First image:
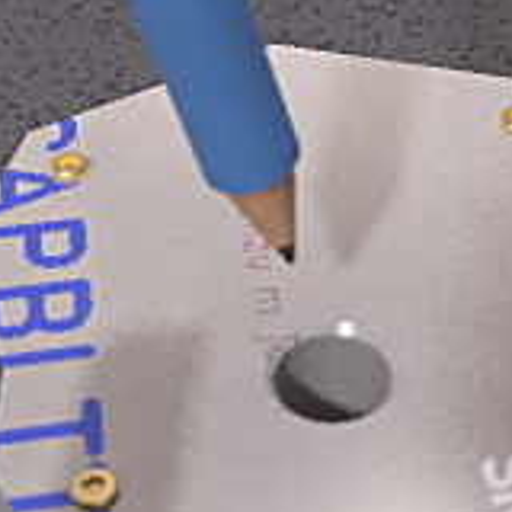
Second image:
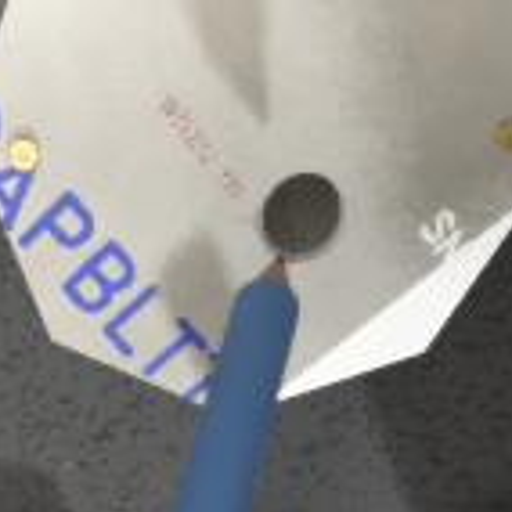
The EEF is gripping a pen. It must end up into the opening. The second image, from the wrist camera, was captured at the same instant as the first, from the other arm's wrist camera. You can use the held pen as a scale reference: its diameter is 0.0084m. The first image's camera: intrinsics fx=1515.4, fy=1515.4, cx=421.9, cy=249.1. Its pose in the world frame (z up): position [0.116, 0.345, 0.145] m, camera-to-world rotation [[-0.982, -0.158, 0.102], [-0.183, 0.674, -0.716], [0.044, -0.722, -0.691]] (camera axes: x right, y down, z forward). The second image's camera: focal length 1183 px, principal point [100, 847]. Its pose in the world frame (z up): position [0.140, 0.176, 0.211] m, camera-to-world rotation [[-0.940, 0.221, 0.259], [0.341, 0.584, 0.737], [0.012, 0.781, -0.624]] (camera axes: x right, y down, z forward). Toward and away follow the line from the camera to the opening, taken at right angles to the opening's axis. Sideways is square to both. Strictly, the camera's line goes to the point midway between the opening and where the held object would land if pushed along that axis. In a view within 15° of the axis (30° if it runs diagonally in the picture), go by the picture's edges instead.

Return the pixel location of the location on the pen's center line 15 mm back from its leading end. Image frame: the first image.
[239, 128]

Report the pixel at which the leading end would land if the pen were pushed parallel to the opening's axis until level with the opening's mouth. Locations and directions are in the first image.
[293, 353]

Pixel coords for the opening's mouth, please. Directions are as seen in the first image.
[333, 371]

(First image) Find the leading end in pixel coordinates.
[291, 261]

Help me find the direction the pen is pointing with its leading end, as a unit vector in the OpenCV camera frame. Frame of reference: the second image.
[0.23, -0.82, 0.51]

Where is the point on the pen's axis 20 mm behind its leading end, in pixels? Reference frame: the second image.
[255, 349]

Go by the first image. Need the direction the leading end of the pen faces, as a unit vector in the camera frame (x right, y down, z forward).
[0.23, 0.72, 0.65]

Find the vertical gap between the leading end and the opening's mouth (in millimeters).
12

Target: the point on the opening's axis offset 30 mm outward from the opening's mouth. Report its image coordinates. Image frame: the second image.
[331, 327]

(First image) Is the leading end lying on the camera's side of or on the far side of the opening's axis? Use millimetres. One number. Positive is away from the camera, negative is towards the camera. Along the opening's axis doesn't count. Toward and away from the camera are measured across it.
2

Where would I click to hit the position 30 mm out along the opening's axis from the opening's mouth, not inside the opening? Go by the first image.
[334, 116]

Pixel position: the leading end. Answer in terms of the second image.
[280, 257]

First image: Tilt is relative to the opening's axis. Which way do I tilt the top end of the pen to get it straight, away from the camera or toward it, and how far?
Toward the camera, 3 degrees

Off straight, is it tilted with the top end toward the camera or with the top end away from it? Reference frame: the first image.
Top away

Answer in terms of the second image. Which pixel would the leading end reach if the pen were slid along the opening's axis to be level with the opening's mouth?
[271, 217]

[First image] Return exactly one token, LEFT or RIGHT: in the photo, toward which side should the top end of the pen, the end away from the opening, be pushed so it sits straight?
RIGHT

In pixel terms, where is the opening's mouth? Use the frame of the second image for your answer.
[302, 217]

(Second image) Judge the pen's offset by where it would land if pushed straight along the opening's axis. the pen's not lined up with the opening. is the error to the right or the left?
to the left

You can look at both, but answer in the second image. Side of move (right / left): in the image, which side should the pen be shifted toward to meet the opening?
Right
